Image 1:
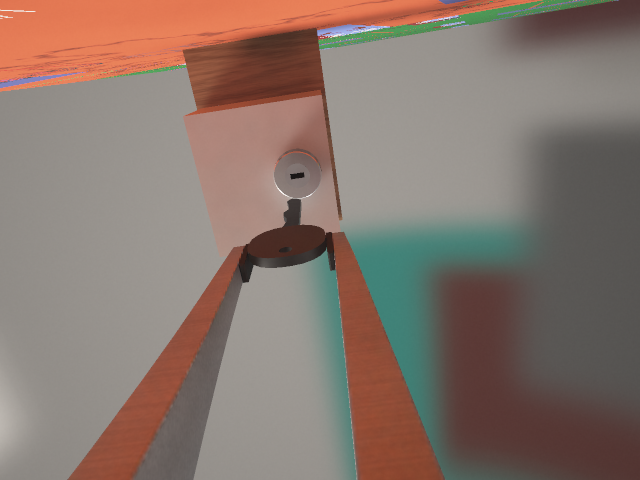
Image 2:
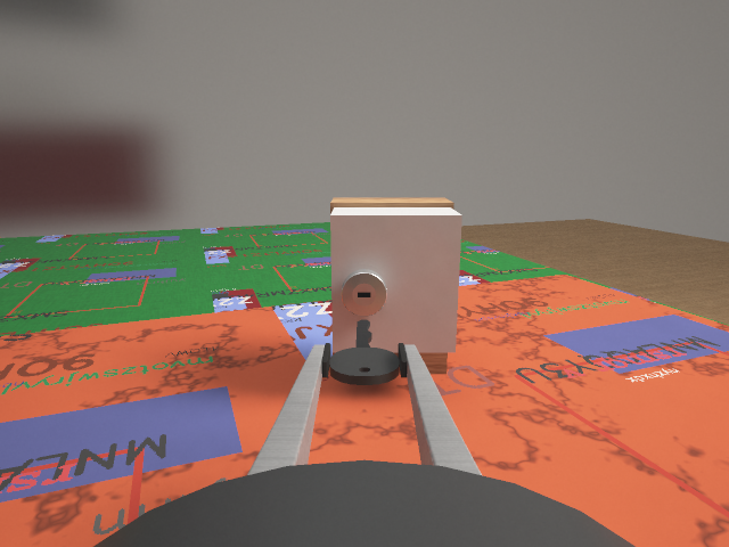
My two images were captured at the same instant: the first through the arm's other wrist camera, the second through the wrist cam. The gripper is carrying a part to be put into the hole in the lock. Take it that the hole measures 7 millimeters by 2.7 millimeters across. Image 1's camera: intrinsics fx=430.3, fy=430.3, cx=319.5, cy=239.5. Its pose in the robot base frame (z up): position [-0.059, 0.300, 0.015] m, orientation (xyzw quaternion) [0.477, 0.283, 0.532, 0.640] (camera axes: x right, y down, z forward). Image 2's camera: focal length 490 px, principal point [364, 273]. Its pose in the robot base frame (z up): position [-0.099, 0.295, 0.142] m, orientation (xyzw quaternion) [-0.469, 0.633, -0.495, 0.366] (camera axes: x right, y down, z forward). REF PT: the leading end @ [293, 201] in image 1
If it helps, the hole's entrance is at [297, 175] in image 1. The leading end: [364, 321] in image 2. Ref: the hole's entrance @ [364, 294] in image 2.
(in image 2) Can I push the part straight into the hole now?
Yes. It's lined up and straight, so push it straight in.
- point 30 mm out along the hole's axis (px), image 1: [295, 192]
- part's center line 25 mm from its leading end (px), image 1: [290, 222]
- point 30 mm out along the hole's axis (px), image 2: [364, 312]
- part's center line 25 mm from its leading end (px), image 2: [364, 343]
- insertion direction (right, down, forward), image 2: [0.00, -0.24, 0.97]
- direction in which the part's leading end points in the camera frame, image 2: [0.00, -0.24, 0.97]
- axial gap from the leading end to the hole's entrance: 42.3 mm
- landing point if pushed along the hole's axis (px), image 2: [364, 294]
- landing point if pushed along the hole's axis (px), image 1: [297, 175]
